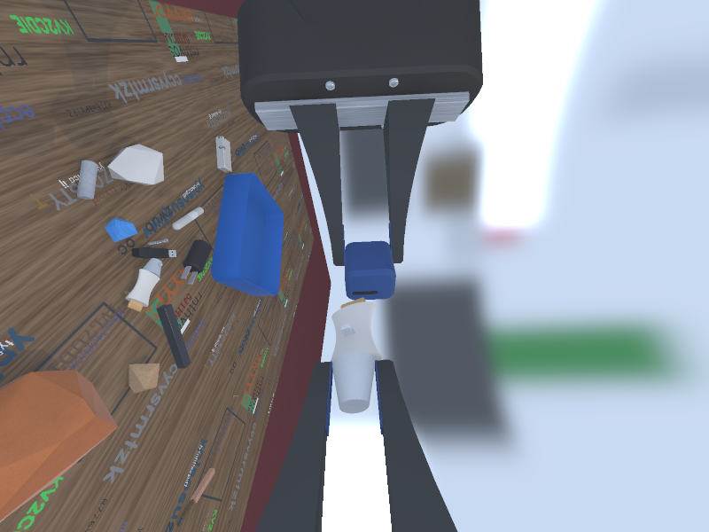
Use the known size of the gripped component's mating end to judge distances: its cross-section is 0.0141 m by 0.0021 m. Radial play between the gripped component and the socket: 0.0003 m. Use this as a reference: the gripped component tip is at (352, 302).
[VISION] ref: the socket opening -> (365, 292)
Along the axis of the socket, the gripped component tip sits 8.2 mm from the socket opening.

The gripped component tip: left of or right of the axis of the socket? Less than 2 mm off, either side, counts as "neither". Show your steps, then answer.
Tip at (352, 302), socket at (365, 292)
Gap along the axis ≈ 8.2 mm
Pushed straight in, it lands at (352, 291)
Its miss has a component of 12.3 px left
Scale that way ≈ 1.77 px/mm
Offset = 12.3 / 1.77 = 6.9 mm
=> left
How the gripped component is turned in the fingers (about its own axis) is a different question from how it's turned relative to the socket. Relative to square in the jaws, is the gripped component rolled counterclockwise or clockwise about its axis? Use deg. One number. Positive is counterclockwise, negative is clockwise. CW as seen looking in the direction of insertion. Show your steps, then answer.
Across its tip, its midline runs from (341, 306) to (364, 298)
Square in the fingers, that would run from (340, 302) to (365, 301)
So it's rolled about 21° counterclockwise
=> 21
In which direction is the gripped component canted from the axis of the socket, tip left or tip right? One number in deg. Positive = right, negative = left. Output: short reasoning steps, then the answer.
Tip at (352, 302)
50 mm back along its center line: (354, 392)
If it were straight, that would be at (355, 402)
The difference has a component of 0.6 px left
At about 2.66 px/mm, that's 0.6 / 2.66 = 0.2 mm
Its tail end leans asin(0.2 / 50) = 0° that way
=> 0
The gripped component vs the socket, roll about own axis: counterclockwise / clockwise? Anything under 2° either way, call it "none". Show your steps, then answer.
Across its tip, its midline runs from (341, 306) to (364, 298)
Matched to the socket, that would run from (340, 302) to (365, 301)
So it's rolled about 21° counterclockwise
=> counterclockwise
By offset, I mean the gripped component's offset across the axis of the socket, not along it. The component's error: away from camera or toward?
Toward the camera.
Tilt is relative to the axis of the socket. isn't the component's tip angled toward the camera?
no
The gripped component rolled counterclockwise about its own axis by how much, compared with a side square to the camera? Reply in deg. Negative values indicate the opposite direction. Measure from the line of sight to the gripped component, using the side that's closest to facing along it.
23
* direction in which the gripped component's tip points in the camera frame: [-0.01, -0.54, 0.84]
